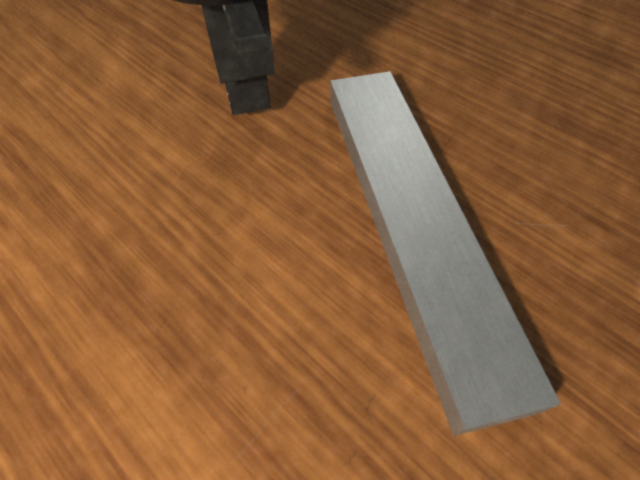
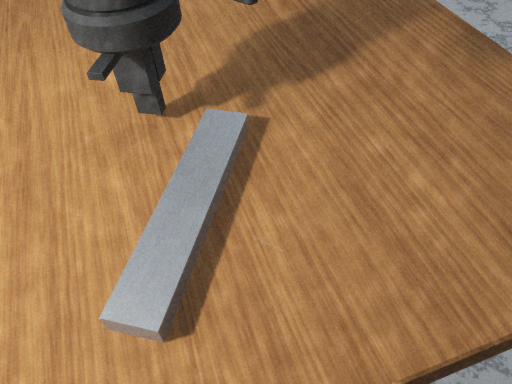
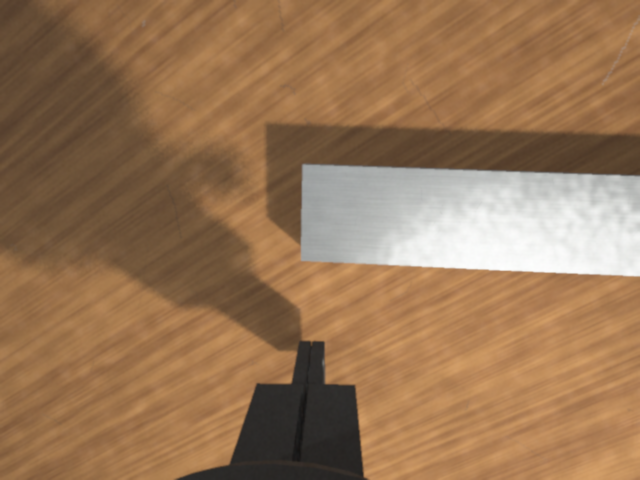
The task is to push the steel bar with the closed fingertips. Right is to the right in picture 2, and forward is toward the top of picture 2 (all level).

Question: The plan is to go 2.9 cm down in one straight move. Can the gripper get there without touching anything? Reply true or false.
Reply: false
